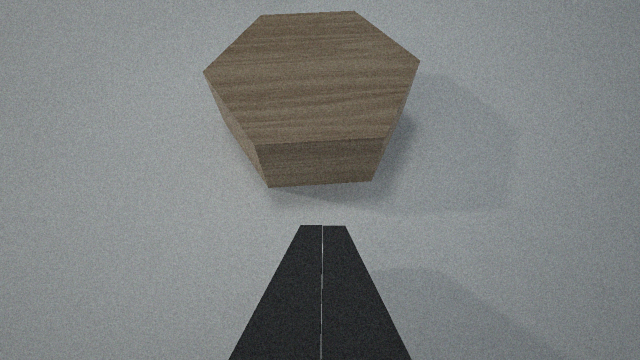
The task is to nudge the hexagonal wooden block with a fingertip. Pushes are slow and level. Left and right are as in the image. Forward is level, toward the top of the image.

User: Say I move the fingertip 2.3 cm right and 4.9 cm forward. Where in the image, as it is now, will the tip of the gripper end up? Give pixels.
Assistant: [381, 117]

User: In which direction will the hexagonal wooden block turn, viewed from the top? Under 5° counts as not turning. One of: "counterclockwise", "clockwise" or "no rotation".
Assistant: counterclockwise
